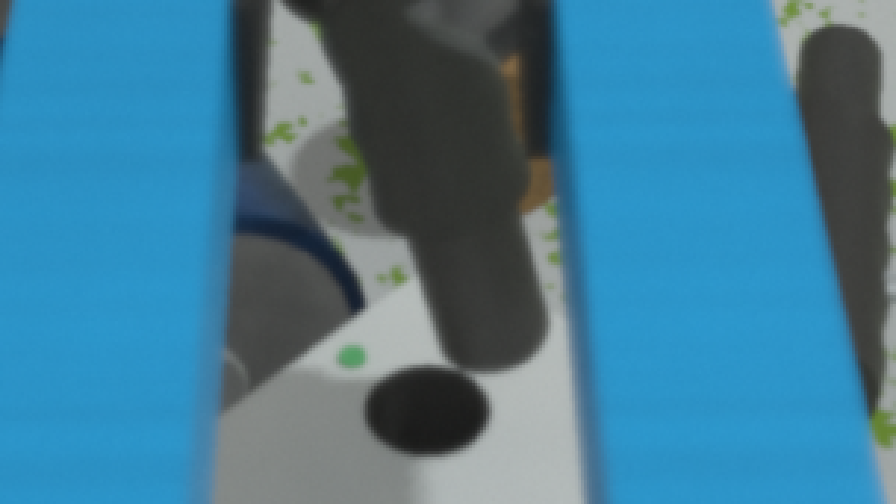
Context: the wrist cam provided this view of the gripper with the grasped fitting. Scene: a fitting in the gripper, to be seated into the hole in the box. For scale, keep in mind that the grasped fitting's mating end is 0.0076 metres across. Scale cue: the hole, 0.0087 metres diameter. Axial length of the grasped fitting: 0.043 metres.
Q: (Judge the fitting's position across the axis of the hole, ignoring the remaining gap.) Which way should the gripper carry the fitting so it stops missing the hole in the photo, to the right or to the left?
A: It should carry it to the left.
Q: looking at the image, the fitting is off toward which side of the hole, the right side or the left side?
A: the right side
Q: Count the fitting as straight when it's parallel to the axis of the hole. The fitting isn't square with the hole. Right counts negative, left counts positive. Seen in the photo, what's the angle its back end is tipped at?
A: 13.2°
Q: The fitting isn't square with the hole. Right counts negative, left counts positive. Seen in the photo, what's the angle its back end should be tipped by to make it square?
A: -13.2°
